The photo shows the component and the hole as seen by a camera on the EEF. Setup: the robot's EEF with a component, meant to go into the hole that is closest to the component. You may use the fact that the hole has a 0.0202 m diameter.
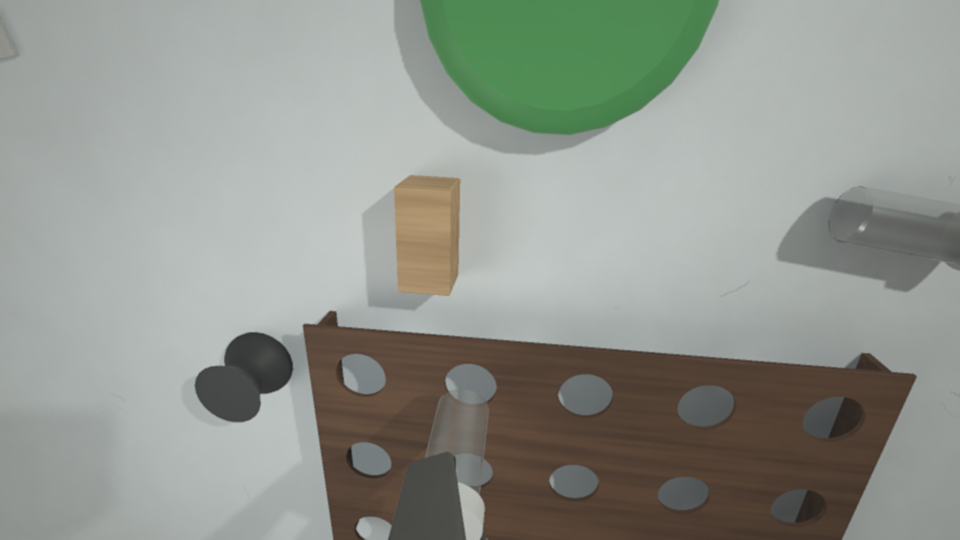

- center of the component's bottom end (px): (463, 406)
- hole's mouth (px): (470, 386)
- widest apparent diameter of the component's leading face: 46 px
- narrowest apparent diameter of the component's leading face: 34 px
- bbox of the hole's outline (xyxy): [444, 364, 496, 407]
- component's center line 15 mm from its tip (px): (457, 439)
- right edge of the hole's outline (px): (495, 392)
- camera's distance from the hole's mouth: 18.6 cm
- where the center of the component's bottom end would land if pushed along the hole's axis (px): (469, 382)
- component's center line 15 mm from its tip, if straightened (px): (456, 436)
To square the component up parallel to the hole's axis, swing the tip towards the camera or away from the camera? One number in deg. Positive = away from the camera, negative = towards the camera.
5
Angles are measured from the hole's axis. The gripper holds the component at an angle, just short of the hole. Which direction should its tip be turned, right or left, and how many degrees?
Right, 3 degrees
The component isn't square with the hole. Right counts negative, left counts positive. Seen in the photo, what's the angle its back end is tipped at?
-3°
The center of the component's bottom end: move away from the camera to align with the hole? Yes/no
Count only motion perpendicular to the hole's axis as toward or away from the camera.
yes
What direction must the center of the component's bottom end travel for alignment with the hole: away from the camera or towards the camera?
away
